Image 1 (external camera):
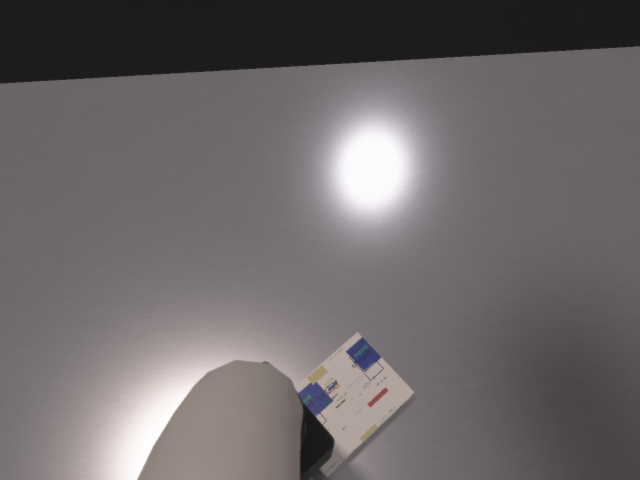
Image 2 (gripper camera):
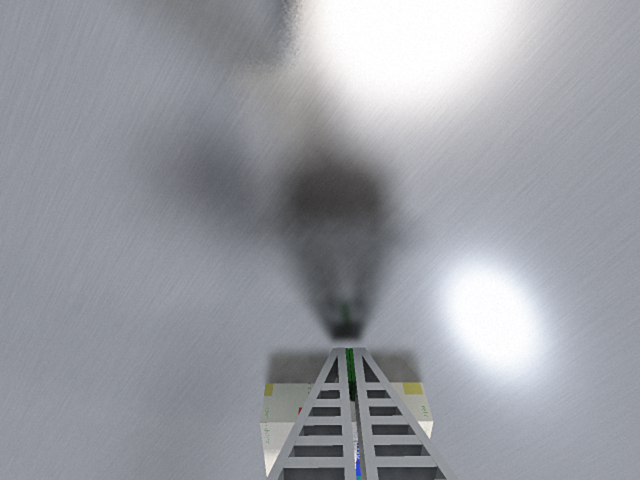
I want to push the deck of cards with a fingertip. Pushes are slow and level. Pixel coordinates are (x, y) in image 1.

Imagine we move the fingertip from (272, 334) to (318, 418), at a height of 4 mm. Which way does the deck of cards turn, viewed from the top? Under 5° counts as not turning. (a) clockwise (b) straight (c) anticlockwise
c
